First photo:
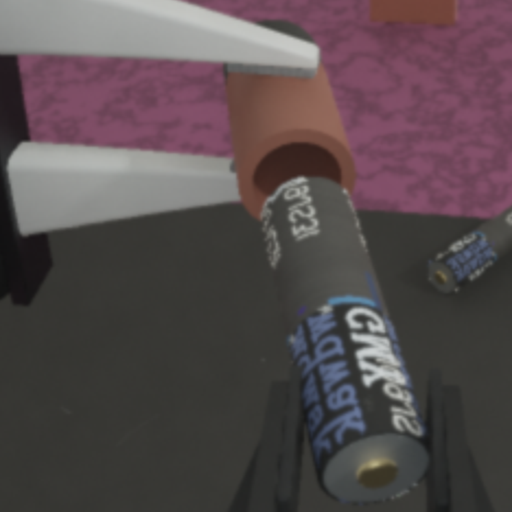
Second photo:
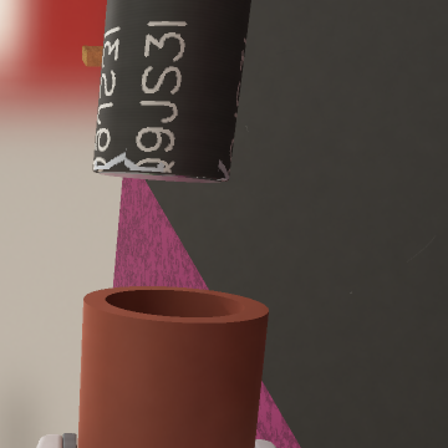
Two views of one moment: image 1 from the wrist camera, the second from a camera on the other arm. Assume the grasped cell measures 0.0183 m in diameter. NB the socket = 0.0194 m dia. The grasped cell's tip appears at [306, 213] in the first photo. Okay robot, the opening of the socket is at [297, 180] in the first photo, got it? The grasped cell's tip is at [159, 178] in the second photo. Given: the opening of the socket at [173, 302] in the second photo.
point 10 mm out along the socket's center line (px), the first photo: [303, 206]
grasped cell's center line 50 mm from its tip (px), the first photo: [356, 398]
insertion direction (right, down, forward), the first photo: [-0.19, -0.71, 0.68]
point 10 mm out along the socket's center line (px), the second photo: [178, 231]
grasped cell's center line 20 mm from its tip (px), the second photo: [175, 21]
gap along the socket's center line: 0.0172 m
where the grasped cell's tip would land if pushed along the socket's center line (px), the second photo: [151, 301]
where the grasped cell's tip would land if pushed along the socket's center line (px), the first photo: [296, 168]
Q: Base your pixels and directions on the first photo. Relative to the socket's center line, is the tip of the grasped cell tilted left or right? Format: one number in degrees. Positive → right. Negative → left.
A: -1
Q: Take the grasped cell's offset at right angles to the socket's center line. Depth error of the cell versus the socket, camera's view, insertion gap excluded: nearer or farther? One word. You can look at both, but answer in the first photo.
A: nearer
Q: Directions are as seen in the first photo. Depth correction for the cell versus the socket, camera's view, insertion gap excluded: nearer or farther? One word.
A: farther
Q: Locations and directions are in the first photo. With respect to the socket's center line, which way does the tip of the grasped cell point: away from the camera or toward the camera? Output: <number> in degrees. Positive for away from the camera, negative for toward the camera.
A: -3
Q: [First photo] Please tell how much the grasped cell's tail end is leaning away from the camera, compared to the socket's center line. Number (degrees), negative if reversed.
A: 3
